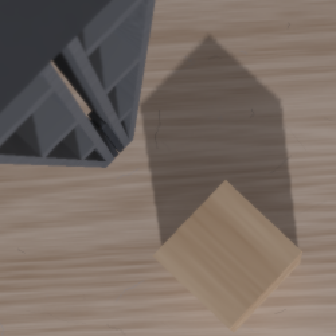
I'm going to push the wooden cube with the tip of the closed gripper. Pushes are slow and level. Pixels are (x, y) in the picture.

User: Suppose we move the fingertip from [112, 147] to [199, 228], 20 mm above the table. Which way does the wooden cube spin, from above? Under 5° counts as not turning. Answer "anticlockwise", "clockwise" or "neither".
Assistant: neither
